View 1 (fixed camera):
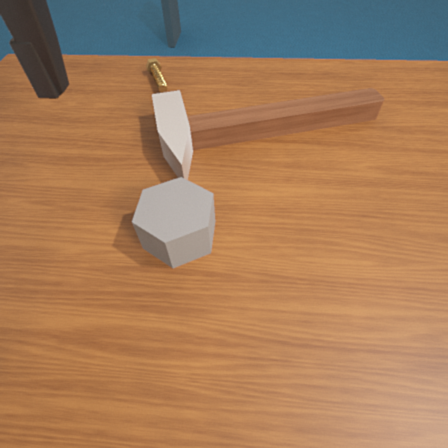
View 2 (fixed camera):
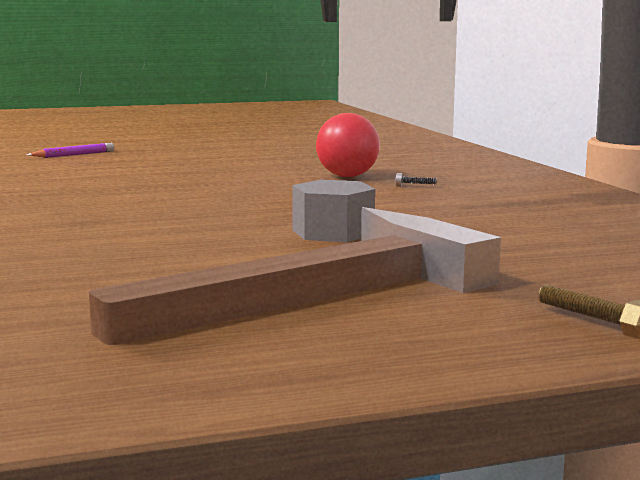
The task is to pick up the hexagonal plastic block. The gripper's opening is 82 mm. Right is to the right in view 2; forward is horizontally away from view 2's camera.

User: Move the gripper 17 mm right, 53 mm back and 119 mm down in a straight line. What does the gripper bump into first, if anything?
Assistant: The hexagonal plastic block
